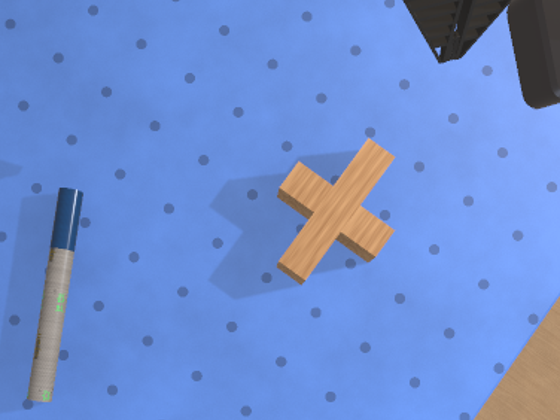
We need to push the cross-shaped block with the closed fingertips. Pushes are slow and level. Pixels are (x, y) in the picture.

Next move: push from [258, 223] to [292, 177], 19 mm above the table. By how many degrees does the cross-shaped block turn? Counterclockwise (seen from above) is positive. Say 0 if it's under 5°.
-25
